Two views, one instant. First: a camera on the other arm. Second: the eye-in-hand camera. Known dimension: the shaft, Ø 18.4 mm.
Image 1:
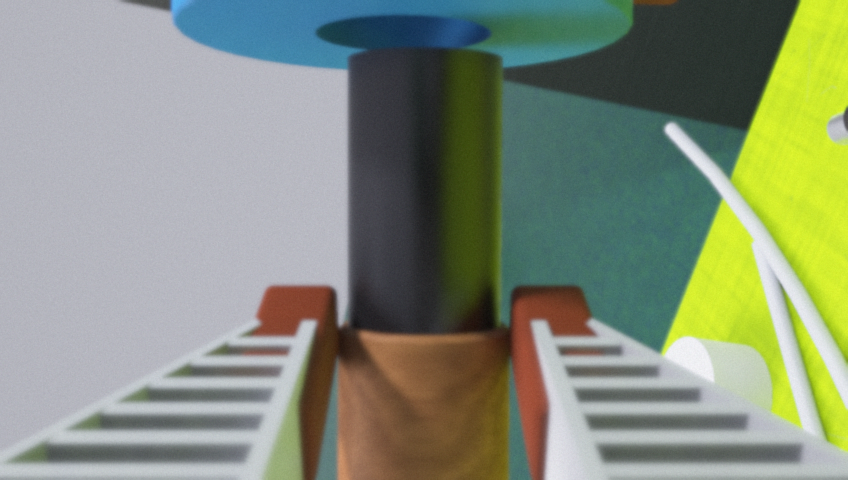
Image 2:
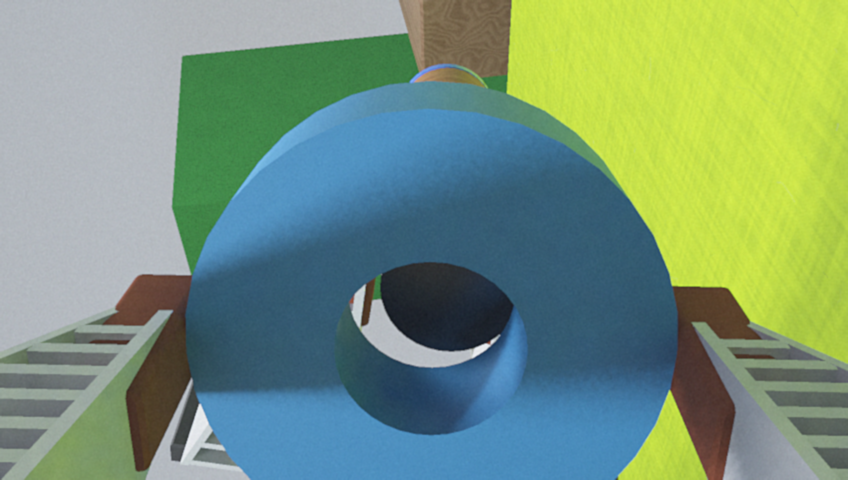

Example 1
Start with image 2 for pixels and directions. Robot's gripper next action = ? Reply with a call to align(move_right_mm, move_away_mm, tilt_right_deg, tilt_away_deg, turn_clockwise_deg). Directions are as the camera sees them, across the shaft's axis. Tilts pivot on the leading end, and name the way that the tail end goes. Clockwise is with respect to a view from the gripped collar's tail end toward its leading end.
align(2.5, 0.8, 0, 2, 0)
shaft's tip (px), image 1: x=425, y=59
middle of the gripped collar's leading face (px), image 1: x=403, y=35
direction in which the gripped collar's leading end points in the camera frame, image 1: [0.00, 1.00, 0.02]
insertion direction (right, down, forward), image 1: [0.00, 1.00, 0.06]
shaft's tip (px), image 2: x=451, y=288
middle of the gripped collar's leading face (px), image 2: x=431, y=292
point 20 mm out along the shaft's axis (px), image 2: x=453, y=368
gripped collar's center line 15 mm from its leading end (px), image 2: x=430, y=347
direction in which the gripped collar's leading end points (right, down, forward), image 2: [0.02, -0.34, 0.94]
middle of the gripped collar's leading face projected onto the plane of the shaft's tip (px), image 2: x=431, y=283
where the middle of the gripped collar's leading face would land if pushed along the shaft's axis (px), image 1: x=403, y=59
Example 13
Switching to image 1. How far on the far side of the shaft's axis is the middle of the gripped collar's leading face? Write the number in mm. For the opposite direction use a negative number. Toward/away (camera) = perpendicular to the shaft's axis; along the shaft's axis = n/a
0.4
